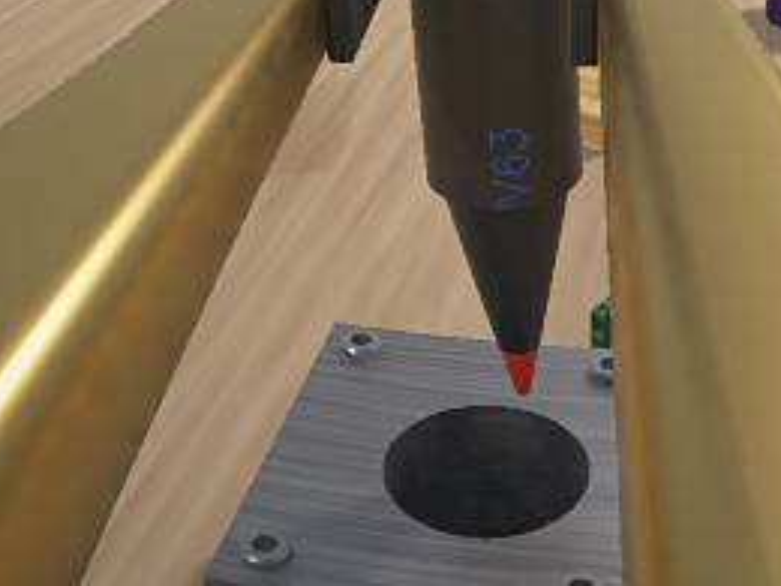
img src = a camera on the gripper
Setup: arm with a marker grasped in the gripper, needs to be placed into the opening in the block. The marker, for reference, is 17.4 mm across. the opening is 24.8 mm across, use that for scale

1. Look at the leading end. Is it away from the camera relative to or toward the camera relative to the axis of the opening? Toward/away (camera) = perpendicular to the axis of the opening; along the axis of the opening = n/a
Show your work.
Leading end at x=523, y=391, opening at x=486, y=467
Gap along the axis ≈ 6.2 mm
Pushed straight in, it lands at x=523, y=427
Its miss has a component of 40.4 px away from the camera
Scale that way ≈ 5.18 px/mm
Offset = 40.4 / 5.18 = 7.8 mm
Final answer: Away
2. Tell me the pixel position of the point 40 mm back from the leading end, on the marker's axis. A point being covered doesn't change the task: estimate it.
x=500, y=113
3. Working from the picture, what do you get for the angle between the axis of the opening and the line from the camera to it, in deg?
46°
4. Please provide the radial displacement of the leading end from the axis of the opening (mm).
9.1 mm
